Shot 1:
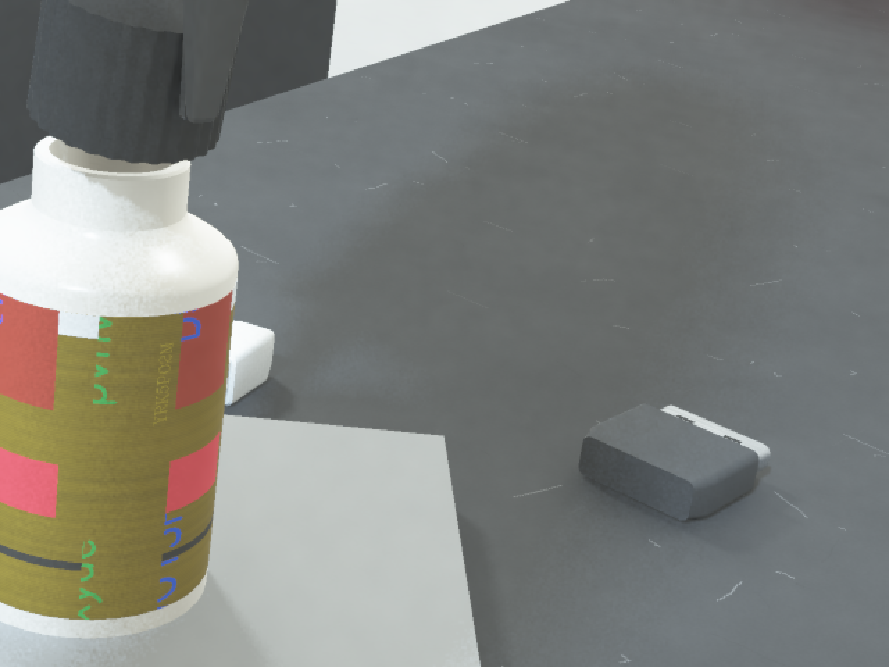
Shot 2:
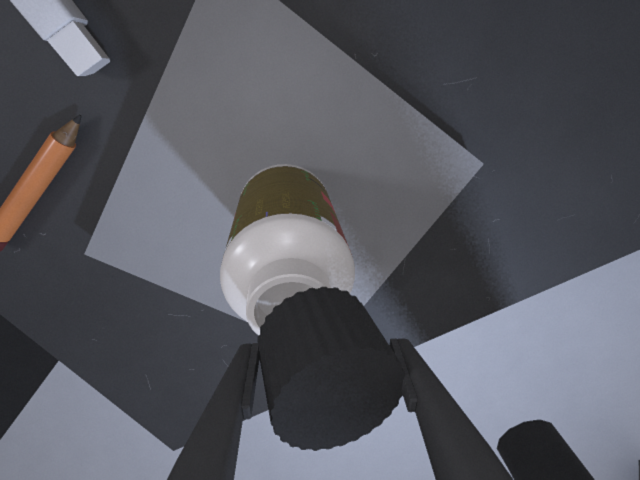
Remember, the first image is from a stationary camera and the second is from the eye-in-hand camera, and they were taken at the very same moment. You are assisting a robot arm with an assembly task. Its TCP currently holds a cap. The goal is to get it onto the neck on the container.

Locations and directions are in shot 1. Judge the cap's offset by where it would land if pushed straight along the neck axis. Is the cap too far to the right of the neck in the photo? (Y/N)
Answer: Y

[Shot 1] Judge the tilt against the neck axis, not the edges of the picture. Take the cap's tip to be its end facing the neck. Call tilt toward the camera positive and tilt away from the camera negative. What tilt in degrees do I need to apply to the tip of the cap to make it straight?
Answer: +8°

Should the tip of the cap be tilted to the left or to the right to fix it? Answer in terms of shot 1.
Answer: The tip should be tilted to the right.

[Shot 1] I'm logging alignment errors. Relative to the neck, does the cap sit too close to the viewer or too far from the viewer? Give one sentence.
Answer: It sits too close to the viewer.
